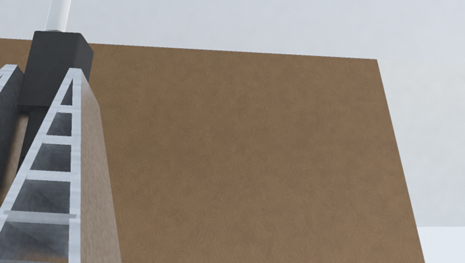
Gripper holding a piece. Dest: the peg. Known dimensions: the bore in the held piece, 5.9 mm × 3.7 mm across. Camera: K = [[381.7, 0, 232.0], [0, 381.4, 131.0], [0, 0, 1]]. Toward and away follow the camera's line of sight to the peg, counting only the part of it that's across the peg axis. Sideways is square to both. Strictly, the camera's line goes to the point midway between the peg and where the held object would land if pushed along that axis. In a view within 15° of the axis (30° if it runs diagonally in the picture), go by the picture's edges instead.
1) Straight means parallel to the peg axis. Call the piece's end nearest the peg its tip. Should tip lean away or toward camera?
away
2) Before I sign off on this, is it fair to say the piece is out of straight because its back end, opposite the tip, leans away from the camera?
Yes
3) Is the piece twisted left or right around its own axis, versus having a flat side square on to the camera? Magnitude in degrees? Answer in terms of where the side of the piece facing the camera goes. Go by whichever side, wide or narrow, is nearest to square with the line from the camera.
left, 27°
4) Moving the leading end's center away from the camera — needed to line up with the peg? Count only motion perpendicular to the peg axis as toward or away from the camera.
yes
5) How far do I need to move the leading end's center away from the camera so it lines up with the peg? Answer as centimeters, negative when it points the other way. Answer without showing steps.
0.23
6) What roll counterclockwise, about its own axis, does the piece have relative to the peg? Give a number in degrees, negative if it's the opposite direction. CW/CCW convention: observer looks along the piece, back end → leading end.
1
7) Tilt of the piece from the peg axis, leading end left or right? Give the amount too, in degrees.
right, 1°
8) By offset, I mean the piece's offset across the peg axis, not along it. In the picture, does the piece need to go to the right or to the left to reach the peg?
It needs to go to the left.
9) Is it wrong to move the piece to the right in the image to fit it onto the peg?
Yes
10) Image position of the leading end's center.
(65, 41)
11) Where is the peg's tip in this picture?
(54, 33)
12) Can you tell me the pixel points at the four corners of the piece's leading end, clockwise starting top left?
(33, 29), (81, 32), (94, 52), (51, 50)
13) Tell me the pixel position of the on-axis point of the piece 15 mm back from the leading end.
(55, 90)
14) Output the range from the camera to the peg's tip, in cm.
12.5 cm
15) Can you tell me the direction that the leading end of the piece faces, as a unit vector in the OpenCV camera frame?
[0.05, -0.95, 0.30]
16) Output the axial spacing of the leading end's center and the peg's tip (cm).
0.33 cm
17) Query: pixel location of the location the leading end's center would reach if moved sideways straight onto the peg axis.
(52, 43)
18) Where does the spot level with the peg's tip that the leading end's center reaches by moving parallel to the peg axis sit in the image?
(67, 32)
